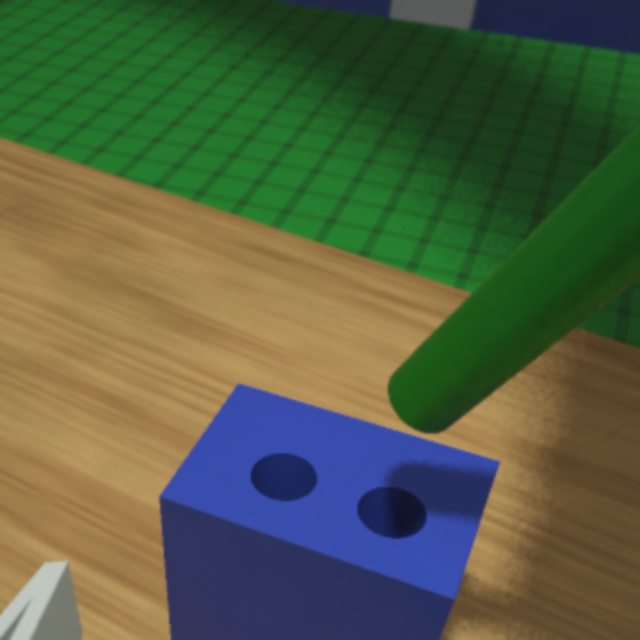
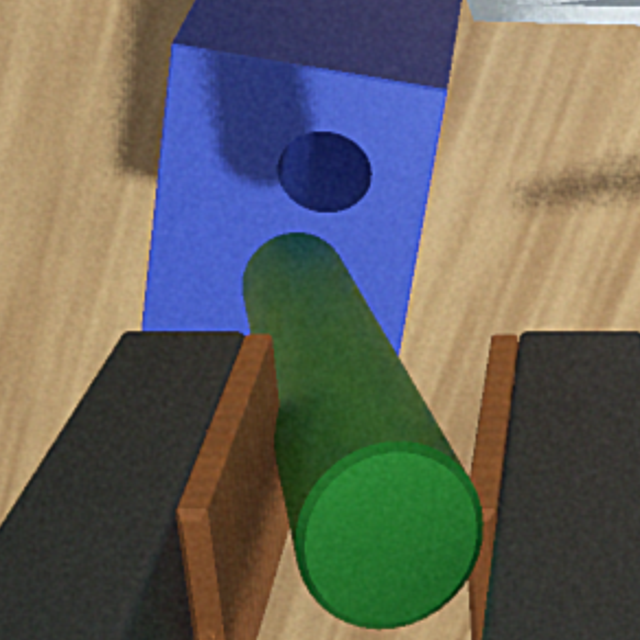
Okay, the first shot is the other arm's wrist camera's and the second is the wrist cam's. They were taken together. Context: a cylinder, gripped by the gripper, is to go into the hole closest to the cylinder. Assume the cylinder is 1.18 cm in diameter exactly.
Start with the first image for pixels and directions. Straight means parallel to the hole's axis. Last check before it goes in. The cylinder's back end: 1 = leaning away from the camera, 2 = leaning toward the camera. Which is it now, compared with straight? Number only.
2
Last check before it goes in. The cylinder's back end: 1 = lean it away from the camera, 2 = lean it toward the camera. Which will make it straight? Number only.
1
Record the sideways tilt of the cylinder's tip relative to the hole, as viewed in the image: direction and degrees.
Left, 23.4°
